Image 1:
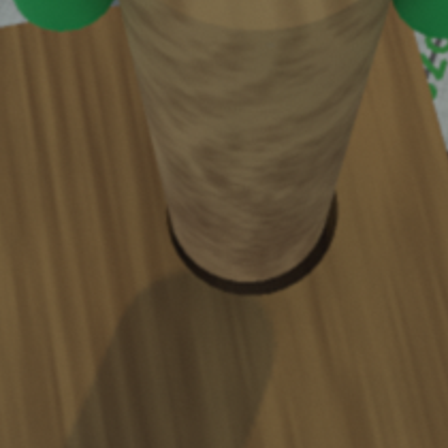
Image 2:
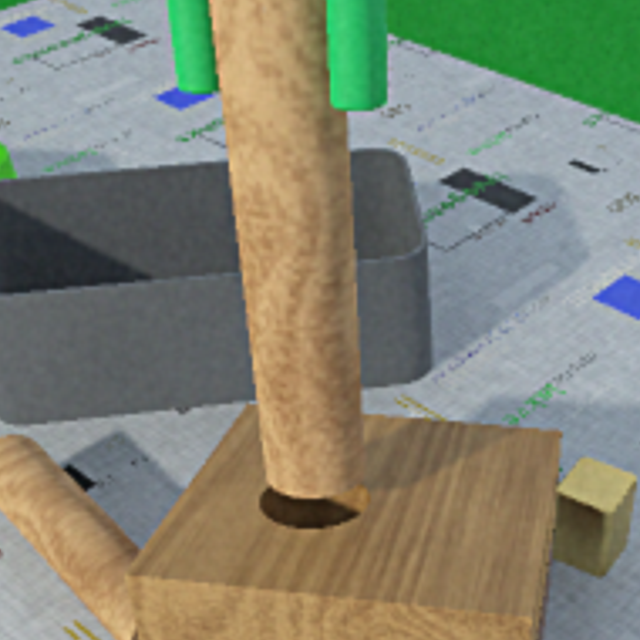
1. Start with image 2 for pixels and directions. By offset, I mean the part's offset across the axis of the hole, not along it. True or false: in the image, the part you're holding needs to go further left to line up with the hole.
True

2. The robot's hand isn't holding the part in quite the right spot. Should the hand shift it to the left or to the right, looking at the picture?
It should shift it to the left.

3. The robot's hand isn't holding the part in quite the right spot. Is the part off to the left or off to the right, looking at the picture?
It's off to the right.
